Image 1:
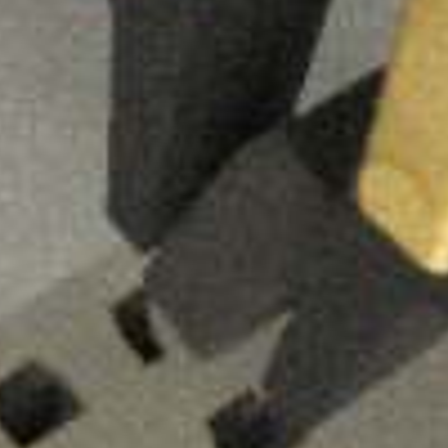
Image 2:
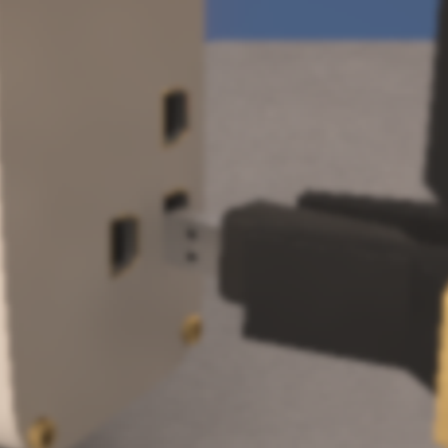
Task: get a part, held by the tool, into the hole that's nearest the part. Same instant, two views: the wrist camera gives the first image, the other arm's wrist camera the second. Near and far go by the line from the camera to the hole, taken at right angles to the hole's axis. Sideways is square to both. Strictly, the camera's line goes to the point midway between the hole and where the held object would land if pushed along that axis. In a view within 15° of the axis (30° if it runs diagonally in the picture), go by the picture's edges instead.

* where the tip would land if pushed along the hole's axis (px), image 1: (183, 329)
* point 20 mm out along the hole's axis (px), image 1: (189, 222)
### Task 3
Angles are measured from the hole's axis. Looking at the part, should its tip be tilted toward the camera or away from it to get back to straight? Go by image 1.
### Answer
toward
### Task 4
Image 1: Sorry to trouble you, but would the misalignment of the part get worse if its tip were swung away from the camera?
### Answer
Yes
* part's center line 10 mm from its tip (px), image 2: (229, 246)
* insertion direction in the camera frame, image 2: [-0.90, -0.14, 0.41]
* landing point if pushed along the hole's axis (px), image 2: (168, 231)
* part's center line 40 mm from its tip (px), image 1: (359, 154)
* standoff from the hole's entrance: 0.0019 m
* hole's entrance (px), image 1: (154, 319)
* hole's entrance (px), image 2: (176, 216)
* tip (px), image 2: (178, 233)
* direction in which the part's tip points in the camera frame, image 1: [-0.14, 0.30, 0.94]
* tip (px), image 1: (186, 321)
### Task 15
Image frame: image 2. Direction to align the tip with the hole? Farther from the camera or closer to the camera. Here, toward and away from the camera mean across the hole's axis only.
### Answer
farther
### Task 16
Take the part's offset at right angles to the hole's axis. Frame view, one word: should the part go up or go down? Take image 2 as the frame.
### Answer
up
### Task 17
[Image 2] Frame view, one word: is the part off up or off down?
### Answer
down
